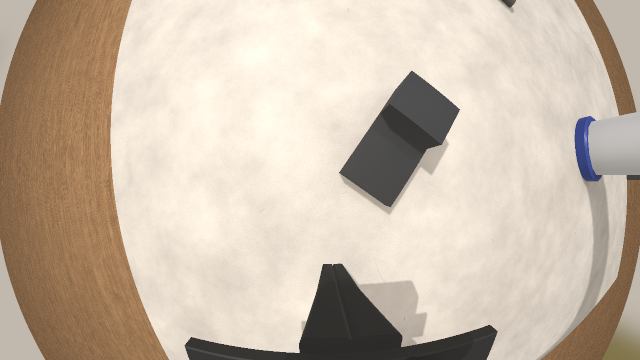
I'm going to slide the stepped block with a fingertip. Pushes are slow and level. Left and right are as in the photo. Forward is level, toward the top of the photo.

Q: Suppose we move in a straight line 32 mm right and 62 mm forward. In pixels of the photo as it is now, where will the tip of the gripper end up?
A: (380, 179)

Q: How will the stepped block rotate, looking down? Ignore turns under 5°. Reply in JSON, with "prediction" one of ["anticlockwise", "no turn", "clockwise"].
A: {"prediction": "no turn"}

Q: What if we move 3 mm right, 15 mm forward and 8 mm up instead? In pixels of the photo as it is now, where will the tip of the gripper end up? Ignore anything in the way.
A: (337, 253)
